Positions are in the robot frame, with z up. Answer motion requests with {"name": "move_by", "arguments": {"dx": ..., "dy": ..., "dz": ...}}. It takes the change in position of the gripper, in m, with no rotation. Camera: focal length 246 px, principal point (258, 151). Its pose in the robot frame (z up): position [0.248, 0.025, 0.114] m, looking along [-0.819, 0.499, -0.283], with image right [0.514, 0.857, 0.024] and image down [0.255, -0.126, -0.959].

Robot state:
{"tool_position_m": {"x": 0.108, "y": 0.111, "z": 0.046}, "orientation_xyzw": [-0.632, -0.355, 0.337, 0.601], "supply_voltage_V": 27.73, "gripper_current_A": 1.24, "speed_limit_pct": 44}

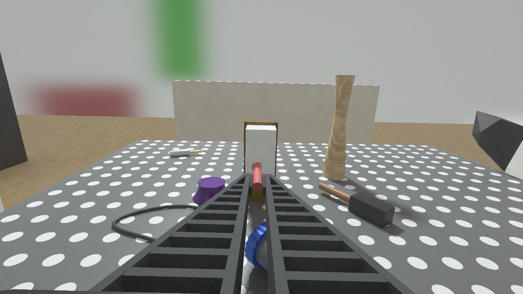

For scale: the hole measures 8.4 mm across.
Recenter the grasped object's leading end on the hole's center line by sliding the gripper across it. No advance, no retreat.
{"name": "move_by", "arguments": {"dx": 0.000, "dy": -0.001, "dz": -0.004}}
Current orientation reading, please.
[-0.632, -0.355, 0.337, 0.601]
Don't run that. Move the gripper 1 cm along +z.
{"name": "move_by", "arguments": {"dx": 0.000, "dy": 0.000, "dz": 0.010}}
